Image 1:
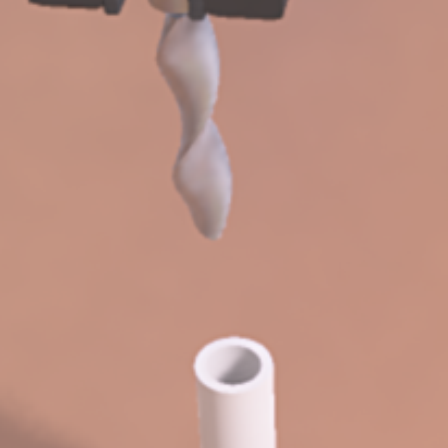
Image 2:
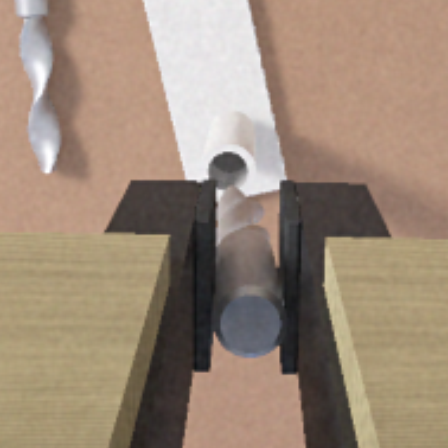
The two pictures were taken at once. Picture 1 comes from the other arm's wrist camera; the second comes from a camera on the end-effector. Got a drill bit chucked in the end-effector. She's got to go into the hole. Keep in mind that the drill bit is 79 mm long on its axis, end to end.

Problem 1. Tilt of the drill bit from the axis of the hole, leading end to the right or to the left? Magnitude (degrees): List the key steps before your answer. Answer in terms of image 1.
Leading end at (206, 221)
30 mm back along its center line: (189, 72)
If it were straight, that would be at (197, 63)
The difference has a component of 8.8 px to the left
At about 6.8 px/mm, that's 8.8 / 6.8 = 1.3 mm
Its tail end leans asin(1.3 / 30) = 2° that way, so its leading end points to the right
Answer: 2° right

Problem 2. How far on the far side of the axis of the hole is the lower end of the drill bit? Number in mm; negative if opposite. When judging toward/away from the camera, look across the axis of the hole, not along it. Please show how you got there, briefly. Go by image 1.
Image 1: leading end at (206, 221), hole at (233, 364)
Image 2: leading end at (239, 205), hole at (228, 171)
Let g be the gap along the axis, d the offset away from image 1's camera, and s the offset to the right in image 1
s ≈ -3.1 mm
In image 1 it looks 22.6 mm out along the axis: 0.71 g + 0.7 d + 0.01 s = 22.6
In image 2 it looks 6.6 mm out along the axis: 0.22 g + 0.93 d + 0.3 s = 6.6
Solving: g = 31.2 mm, d = 0.7 mm
Answer: 0.7

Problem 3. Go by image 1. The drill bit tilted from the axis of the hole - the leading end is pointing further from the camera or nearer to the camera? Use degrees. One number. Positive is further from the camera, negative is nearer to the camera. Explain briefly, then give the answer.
Leading end at (206, 221)
30 mm back along its center line: (189, 72)
If it were straight, that would be at (197, 63)
The difference has a component of 7.6 px nearer to the camera
At about 3.85 px/mm, that's 7.6 / 3.85 = 2.0 mm
Its tail end leans asin(2.0 / 30) = 4° that way, so its leading end points further from the camera
Answer: 4

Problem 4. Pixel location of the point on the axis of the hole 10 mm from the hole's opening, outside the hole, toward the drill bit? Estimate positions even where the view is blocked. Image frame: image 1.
(231, 321)

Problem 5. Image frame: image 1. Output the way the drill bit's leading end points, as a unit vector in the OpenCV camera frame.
[0.13, 0.76, 0.64]

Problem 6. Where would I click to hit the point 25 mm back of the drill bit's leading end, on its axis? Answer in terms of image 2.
(242, 231)

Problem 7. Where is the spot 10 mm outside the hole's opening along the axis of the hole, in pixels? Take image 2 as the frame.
(226, 181)

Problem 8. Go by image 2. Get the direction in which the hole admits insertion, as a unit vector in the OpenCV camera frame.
[0.02, -0.21, 0.98]

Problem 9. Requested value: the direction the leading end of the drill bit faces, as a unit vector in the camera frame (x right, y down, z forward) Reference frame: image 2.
[-0.01, -0.14, 0.99]

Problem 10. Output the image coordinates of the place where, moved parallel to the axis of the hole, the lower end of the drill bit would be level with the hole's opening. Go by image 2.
(241, 171)

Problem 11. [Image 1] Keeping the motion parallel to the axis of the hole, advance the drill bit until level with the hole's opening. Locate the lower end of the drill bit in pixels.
(215, 362)
